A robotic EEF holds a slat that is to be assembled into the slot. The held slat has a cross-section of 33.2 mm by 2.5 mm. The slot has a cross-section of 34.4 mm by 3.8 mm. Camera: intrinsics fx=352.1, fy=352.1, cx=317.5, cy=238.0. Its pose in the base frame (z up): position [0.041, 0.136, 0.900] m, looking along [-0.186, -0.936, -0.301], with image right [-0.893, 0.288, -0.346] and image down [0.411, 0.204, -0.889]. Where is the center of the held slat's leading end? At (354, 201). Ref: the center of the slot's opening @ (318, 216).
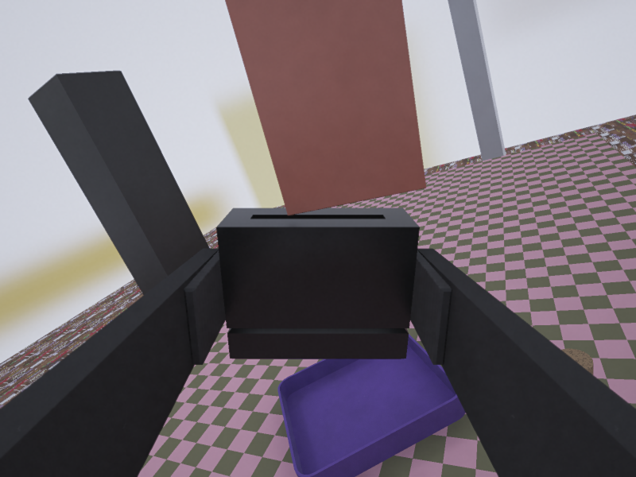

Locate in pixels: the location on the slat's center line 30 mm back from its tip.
(325, 65)
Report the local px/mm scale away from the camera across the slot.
1.1
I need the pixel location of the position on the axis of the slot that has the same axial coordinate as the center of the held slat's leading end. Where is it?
(318, 195)
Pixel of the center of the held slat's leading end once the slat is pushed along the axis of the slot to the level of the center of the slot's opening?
(353, 222)
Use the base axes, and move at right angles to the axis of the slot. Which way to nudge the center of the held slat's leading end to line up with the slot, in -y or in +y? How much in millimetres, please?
-y, 7.7 mm
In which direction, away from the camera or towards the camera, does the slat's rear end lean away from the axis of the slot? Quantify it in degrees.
Towards, 3 degrees
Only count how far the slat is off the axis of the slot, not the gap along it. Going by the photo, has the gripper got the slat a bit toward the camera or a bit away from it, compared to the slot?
A bit toward the camera, 5.0 mm.
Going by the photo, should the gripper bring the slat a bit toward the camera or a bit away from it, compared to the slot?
A bit away from the camera, 5.0 mm.
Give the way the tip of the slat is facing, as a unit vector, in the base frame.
[0.09, -0.10, -0.99]
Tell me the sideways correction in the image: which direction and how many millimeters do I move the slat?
Left, 9.0 mm
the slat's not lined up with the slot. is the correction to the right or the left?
to the left
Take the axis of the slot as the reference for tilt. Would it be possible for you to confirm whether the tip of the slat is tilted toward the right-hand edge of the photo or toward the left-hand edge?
It is tilted toward the right-hand edge.
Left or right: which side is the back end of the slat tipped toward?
Left
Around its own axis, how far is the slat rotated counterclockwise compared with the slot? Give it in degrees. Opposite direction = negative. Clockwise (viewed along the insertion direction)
-6
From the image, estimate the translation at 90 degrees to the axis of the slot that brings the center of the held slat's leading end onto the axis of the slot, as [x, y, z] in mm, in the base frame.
[6.1, -7.7, 3.1]
